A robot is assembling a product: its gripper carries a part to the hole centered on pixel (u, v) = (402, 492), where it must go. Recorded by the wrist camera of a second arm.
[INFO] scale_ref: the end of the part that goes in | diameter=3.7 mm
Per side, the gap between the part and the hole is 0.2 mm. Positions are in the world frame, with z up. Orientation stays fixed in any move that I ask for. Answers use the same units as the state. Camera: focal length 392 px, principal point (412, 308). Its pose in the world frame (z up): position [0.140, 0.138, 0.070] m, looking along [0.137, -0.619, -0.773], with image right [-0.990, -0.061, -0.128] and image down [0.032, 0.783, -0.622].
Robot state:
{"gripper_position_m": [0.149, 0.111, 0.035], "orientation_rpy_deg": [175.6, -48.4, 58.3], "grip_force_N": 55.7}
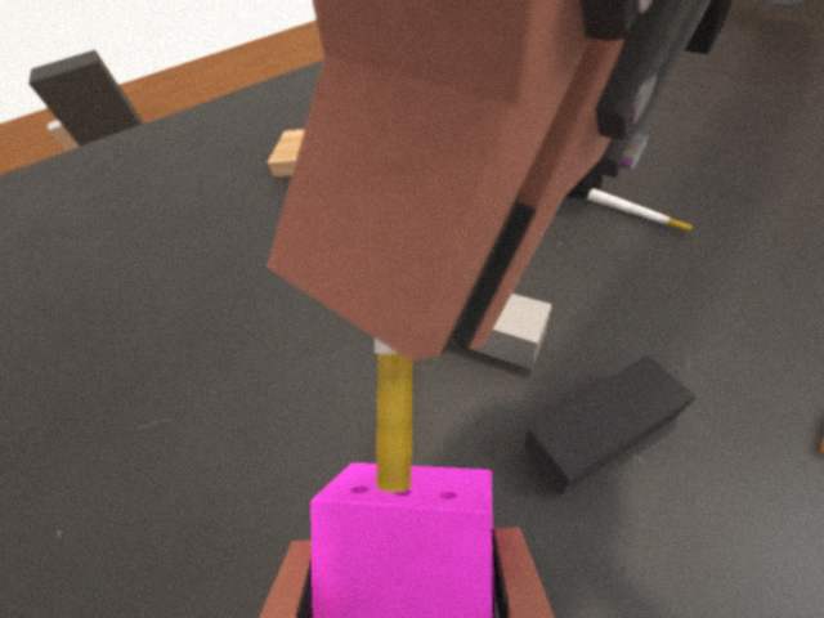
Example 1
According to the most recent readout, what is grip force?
55.7 N

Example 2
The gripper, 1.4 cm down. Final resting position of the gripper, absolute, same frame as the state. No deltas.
[0.149, 0.111, 0.021]
